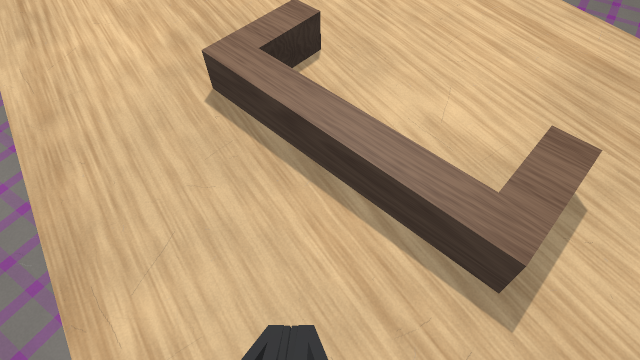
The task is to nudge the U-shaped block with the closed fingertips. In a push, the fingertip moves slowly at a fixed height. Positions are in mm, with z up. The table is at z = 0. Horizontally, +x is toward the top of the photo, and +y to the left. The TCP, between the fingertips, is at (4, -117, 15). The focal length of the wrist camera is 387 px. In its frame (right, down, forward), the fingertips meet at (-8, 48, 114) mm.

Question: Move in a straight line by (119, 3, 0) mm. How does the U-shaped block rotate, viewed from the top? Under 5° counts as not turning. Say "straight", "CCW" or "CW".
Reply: CW

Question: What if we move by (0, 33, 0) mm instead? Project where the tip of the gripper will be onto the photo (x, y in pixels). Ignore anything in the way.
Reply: (180, 342)

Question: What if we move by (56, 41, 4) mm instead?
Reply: (186, 182)

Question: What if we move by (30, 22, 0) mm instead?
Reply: (231, 250)

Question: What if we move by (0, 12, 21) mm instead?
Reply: (236, 321)

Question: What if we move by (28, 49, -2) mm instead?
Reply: (153, 257)
